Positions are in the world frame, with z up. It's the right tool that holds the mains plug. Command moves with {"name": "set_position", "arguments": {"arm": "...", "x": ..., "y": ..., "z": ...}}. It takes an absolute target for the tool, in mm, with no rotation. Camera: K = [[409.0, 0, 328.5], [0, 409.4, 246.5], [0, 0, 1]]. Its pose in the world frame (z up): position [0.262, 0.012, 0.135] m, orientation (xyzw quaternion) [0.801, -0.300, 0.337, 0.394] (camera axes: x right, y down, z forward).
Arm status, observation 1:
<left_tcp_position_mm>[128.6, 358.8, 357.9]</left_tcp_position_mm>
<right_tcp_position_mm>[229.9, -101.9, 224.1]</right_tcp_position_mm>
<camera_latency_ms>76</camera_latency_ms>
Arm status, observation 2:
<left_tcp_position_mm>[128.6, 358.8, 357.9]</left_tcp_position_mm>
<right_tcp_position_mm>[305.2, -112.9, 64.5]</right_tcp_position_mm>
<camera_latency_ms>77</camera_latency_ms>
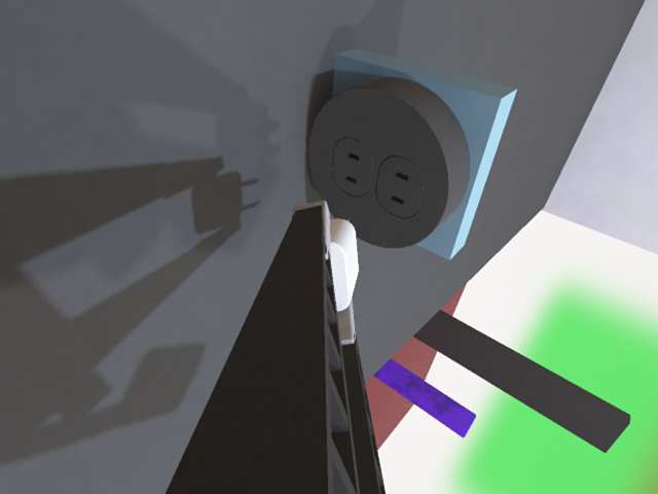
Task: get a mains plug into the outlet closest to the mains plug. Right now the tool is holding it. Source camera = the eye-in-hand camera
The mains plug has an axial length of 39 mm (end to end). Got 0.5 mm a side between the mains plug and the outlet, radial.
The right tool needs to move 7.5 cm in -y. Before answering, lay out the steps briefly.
Now at [305.2, -112.9, 64.5]
Move by [0.0, -75.0, 0.0]
x: 305.2 + 0.0 = 305.2
y: -112.9 - 75.0 = -187.9
z: 64.5 + 0.0 = 64.5
Answer: {"name": "set_position", "arguments": {"arm": "right", "x": 305.2, "y": -187.9, "z": 64.5}}

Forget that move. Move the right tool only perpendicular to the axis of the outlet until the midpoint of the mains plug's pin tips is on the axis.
{"name": "set_position", "arguments": {"arm": "right", "x": 306.9, "y": -109.4, "z": 64.6}}
